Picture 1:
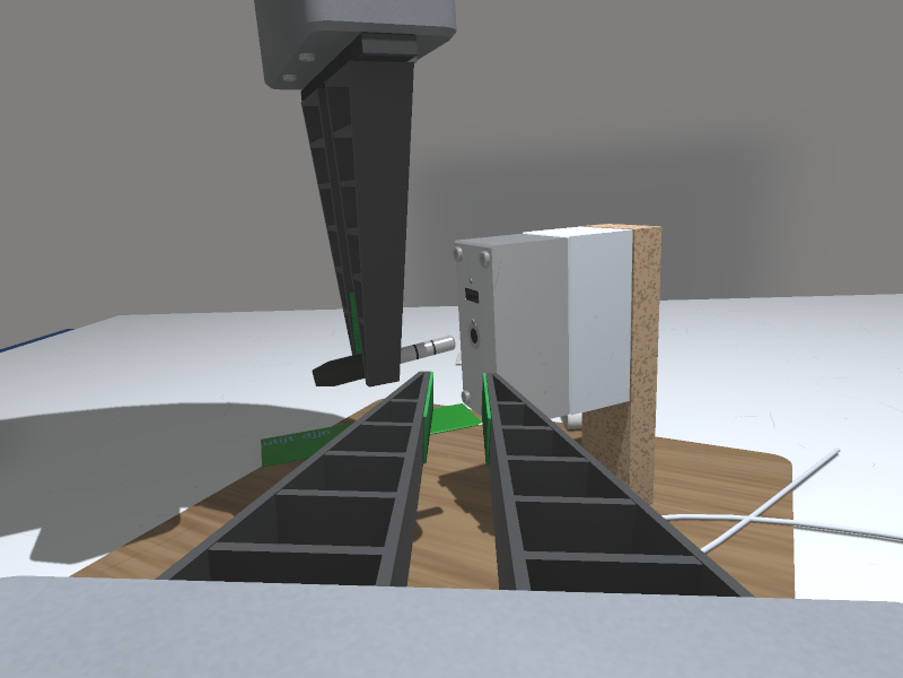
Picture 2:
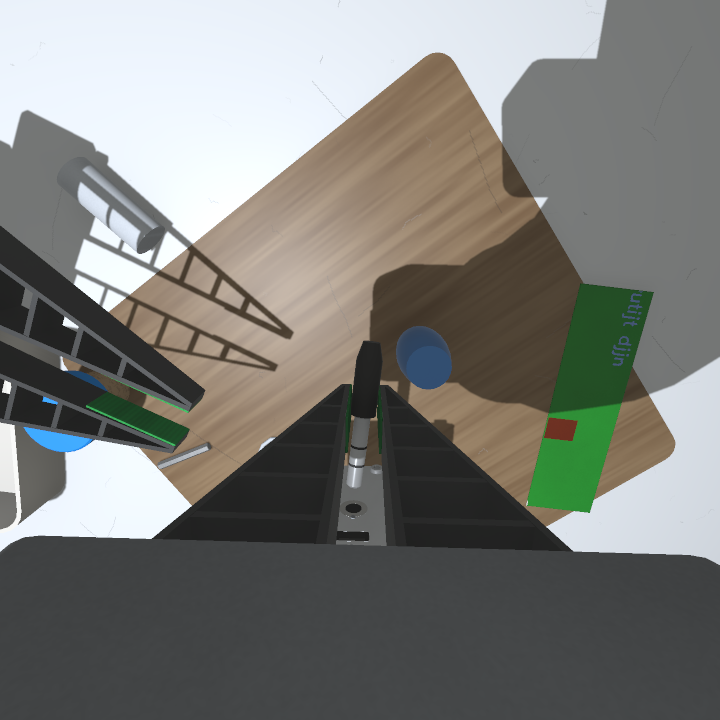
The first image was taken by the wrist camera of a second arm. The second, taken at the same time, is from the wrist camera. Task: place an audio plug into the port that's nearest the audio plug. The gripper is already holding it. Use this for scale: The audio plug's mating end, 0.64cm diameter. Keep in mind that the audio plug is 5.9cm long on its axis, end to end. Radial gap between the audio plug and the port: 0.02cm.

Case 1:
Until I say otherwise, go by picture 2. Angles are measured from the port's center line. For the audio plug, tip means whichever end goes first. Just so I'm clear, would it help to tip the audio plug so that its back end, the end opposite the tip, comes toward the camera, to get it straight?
Yes

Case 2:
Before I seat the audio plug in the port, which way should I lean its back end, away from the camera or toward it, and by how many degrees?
Toward the camera, by 6 degrees.

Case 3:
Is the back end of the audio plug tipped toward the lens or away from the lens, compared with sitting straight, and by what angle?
Away from the lens, 6°

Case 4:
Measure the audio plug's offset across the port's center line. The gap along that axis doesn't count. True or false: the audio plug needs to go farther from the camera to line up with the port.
False

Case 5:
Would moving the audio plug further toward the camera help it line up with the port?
Yes

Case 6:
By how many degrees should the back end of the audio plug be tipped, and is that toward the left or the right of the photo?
6°, toward the left.

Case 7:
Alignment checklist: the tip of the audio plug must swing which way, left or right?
right
